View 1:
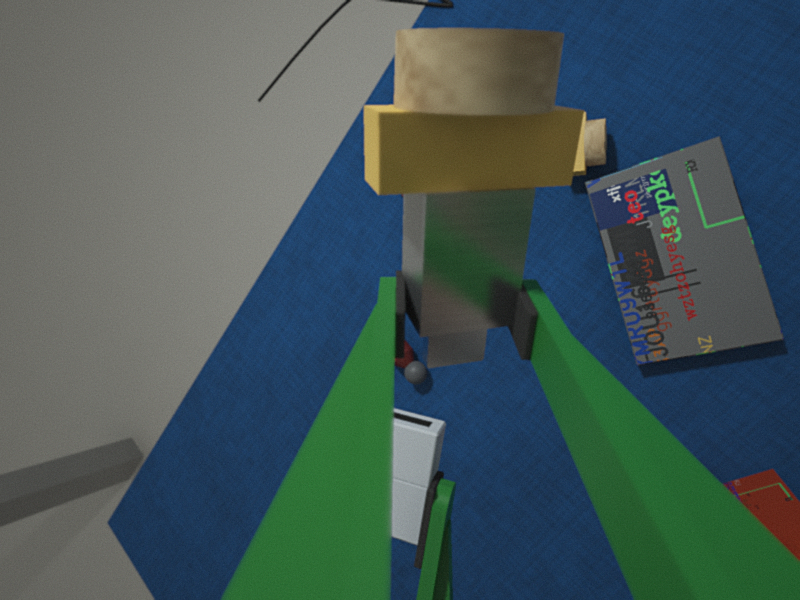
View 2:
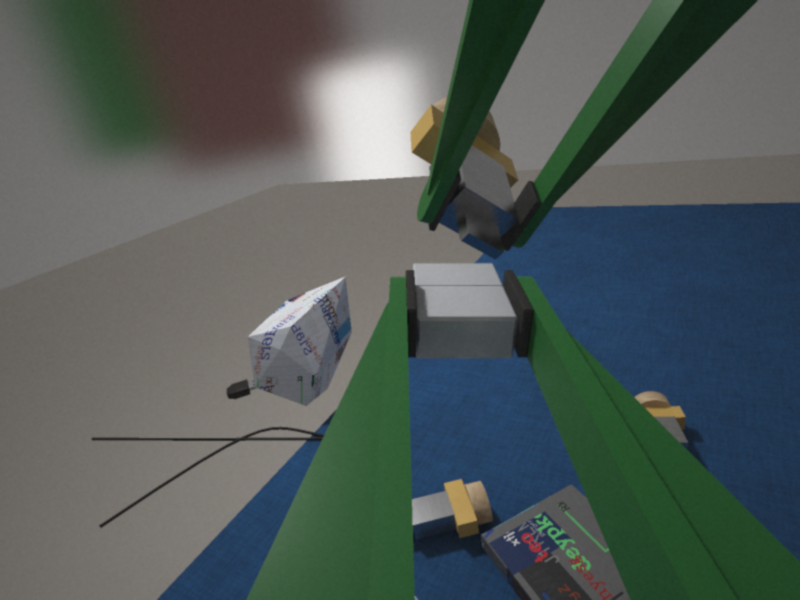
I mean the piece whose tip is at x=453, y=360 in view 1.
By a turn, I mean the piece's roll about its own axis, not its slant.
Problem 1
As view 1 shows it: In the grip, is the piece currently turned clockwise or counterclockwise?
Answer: counterclockwise
